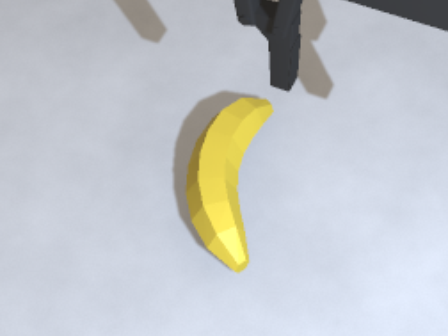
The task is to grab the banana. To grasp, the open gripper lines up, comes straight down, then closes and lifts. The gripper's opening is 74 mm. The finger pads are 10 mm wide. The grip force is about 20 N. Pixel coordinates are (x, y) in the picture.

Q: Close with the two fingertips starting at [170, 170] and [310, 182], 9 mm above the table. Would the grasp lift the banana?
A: Yes.
